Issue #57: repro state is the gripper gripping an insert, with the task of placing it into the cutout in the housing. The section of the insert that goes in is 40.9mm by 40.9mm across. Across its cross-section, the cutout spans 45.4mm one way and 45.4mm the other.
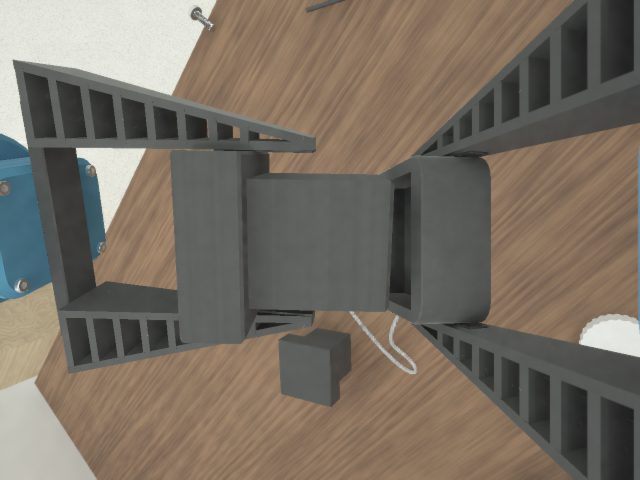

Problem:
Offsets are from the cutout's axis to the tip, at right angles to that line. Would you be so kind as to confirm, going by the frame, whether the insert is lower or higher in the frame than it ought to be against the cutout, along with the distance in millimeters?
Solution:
Higher, 1.7 mm
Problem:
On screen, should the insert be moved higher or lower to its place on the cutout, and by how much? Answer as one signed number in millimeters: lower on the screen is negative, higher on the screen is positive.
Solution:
-1.7 mm
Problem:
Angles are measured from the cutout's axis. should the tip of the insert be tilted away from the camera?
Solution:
yes
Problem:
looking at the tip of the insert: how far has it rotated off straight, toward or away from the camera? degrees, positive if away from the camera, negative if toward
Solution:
-10°
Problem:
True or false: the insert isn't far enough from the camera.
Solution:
True
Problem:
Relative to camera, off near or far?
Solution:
Near
